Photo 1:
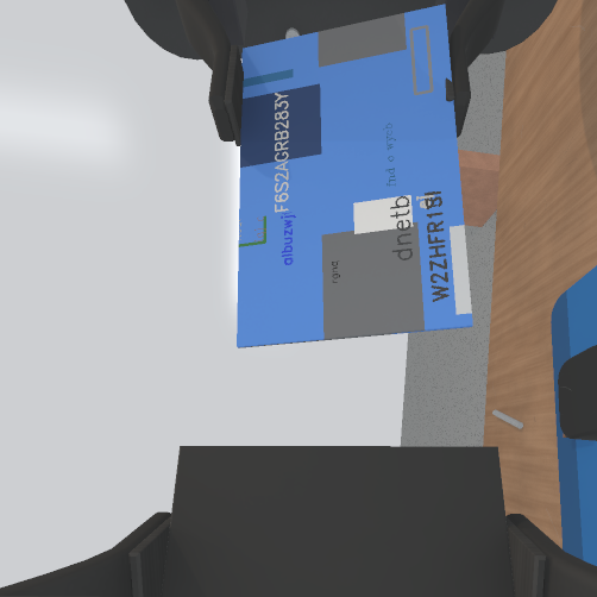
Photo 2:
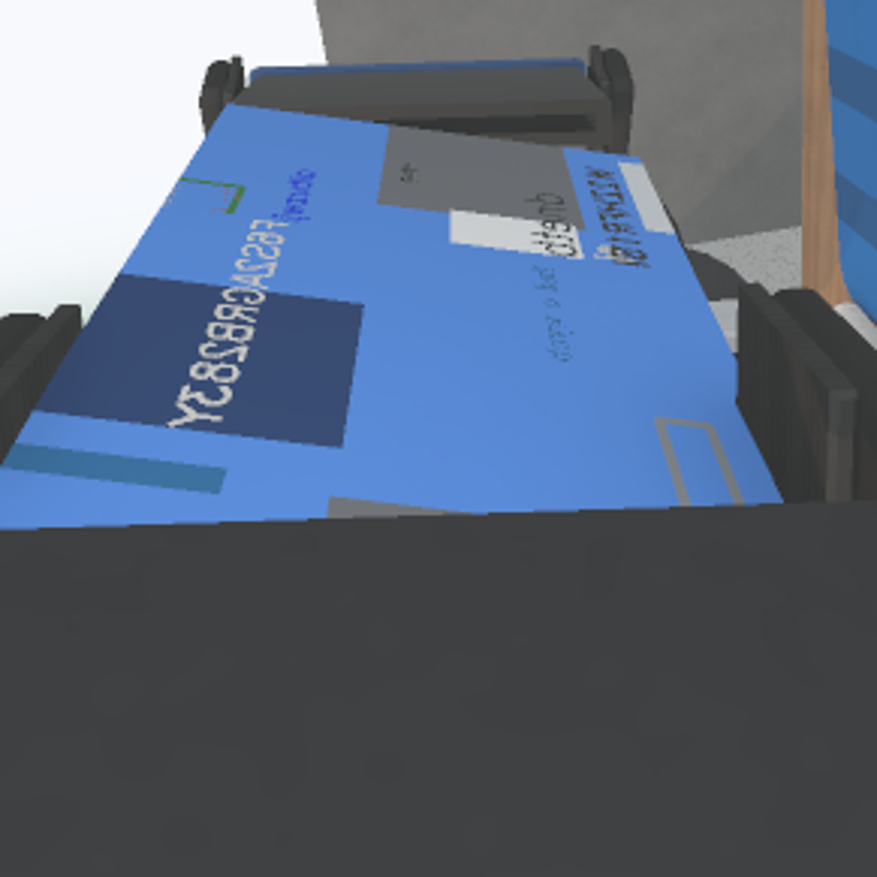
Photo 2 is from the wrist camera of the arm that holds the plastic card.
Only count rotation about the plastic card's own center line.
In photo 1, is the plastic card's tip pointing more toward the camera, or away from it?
toward
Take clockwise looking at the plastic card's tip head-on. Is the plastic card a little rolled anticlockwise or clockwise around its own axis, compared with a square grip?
anticlockwise
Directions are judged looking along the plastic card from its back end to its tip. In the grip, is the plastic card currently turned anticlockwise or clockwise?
clockwise
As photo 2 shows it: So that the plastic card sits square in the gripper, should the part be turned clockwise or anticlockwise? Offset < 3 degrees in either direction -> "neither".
anticlockwise
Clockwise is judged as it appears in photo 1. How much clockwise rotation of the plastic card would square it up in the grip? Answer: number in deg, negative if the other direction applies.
9.2
